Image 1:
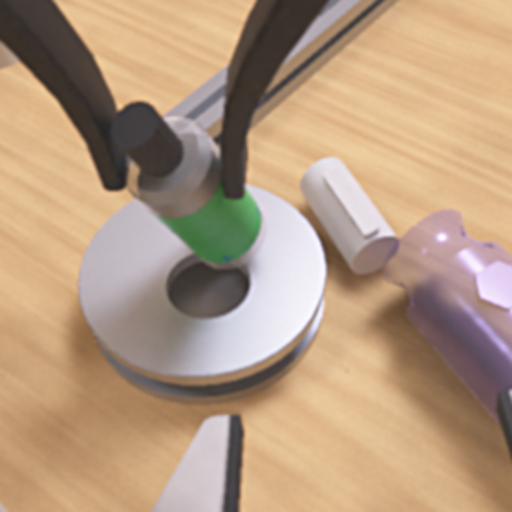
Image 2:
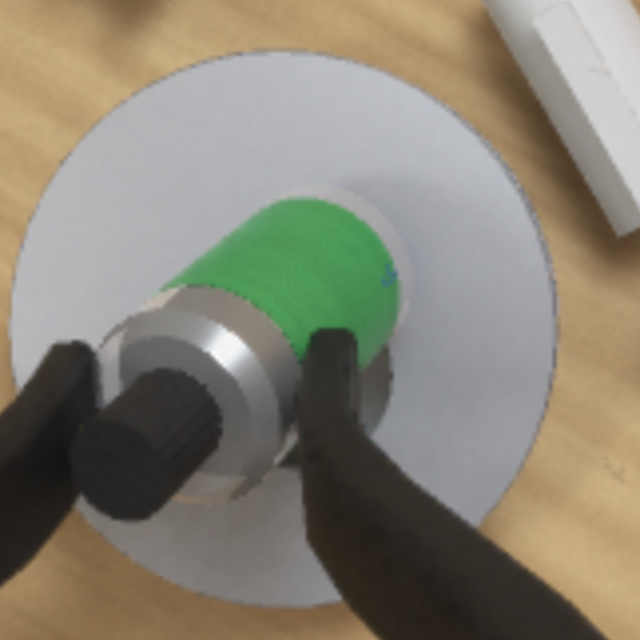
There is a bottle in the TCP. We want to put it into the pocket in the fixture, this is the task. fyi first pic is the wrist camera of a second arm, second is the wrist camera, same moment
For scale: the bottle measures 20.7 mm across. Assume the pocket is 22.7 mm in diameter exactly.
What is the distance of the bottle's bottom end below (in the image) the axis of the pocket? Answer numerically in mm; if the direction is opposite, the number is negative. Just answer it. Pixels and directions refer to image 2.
-12.8

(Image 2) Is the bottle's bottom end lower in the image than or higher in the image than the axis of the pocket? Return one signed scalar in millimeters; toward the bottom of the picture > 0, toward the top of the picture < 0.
-12.8

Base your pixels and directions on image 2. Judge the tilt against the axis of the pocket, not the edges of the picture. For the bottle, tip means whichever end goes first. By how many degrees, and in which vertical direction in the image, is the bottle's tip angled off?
17° up

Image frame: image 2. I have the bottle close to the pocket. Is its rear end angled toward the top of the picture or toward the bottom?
Bottom

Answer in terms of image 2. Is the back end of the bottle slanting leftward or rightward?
It slants leftward.
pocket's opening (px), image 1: x=208, y=283
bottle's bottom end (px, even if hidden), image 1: x=232, y=235
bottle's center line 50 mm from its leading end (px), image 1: x=143, y=134
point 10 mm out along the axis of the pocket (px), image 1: x=204, y=259
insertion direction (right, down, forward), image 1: [0.01, 0.52, 0.85]
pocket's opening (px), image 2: x=297, y=374
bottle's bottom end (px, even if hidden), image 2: x=333, y=266
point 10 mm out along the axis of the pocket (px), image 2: x=284, y=383
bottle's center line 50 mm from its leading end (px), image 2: x=136, y=453
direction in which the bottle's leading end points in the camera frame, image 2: [0.27, -0.42, 0.86]
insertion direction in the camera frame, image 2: [0.02, -0.13, 0.99]
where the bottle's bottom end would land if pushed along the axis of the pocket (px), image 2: x=339, y=264
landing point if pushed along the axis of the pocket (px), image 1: x=233, y=247
